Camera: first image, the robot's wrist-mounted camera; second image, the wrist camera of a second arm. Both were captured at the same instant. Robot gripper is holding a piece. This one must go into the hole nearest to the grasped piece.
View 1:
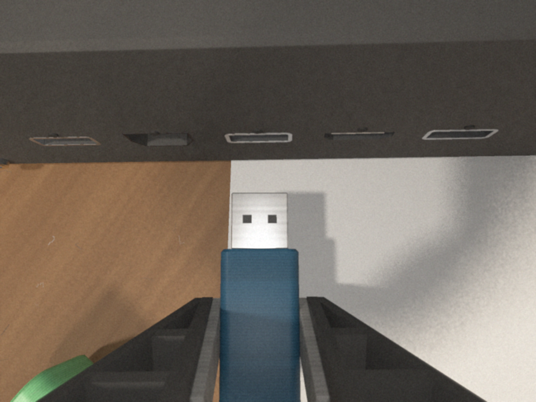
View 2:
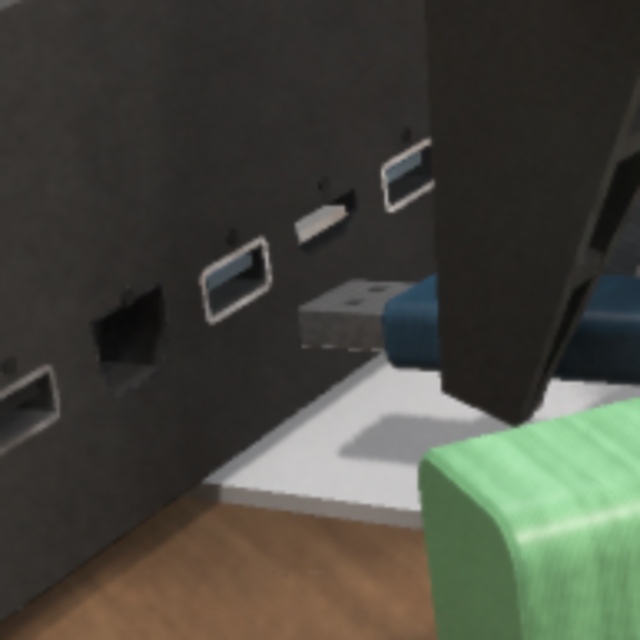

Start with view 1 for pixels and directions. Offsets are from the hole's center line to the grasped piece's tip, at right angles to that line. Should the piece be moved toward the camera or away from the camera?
toward the camera

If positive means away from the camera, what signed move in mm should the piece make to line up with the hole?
-3.3 mm

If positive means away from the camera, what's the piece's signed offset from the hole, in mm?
+3.3 mm
